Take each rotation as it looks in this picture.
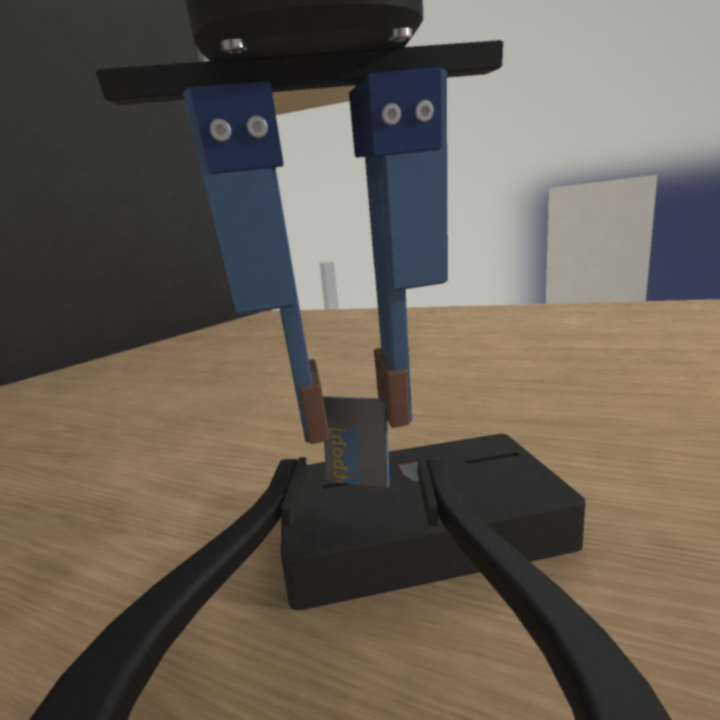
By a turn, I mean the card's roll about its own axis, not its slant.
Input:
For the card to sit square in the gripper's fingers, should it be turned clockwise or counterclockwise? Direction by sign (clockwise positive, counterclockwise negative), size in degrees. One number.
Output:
-29
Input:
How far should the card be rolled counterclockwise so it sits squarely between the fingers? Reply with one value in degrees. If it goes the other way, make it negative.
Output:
29
